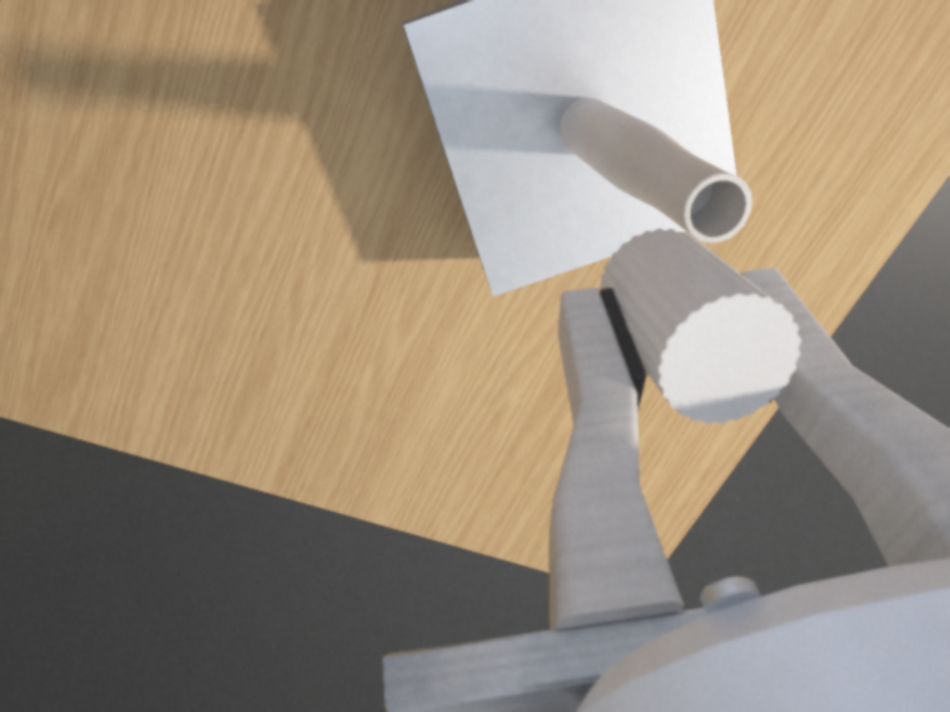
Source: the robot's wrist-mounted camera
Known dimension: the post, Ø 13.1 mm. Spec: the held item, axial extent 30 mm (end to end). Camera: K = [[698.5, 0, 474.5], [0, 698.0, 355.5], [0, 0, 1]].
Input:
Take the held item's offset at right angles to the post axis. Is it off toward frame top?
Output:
No
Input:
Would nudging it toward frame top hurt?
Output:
No
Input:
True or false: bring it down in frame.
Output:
False
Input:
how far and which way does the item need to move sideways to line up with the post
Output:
14.7 mm right
